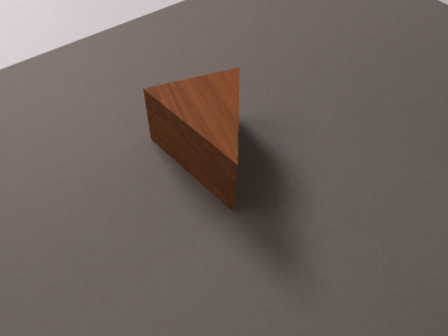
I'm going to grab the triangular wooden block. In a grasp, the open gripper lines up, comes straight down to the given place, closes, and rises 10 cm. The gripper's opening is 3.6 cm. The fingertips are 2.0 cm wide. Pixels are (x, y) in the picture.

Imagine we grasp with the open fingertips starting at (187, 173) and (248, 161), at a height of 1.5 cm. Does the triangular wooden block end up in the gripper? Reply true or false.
true
